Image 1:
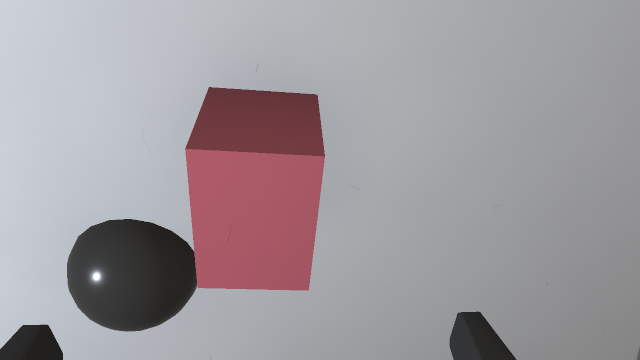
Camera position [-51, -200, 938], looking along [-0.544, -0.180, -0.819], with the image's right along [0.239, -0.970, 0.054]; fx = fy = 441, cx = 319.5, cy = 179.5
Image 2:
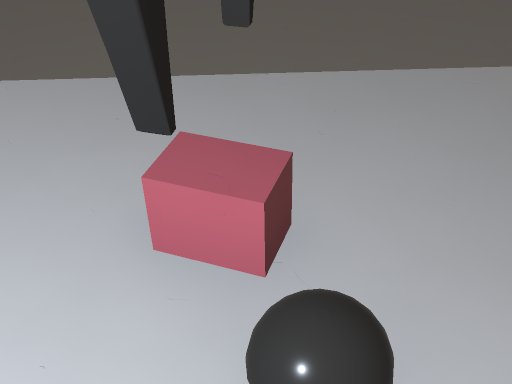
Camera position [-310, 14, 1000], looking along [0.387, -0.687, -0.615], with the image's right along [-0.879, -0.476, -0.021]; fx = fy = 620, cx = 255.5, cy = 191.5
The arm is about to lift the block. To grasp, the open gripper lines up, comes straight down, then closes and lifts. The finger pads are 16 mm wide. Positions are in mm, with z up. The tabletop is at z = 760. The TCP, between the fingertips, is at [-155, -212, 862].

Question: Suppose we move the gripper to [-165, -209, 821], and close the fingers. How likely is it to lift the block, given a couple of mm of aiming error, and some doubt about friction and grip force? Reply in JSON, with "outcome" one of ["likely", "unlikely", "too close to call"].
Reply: {"outcome": "unlikely"}

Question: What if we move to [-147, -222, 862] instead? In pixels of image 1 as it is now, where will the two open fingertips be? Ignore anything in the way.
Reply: [93, 326] and [496, 313]
